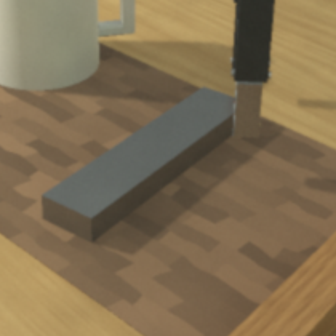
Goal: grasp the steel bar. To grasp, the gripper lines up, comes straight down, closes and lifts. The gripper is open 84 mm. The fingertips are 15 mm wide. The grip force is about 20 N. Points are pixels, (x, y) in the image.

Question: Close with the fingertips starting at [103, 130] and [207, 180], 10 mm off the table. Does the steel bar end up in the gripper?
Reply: Yes.
